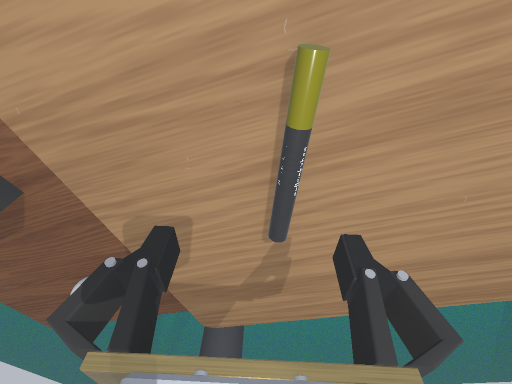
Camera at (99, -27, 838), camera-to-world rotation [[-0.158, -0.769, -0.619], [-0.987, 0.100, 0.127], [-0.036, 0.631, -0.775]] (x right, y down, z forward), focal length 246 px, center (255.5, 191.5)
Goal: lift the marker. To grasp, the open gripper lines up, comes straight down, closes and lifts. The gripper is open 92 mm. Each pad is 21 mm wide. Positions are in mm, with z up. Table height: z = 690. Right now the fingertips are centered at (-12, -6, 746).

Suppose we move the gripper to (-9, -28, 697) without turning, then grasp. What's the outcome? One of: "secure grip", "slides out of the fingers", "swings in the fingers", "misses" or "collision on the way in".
secure grip
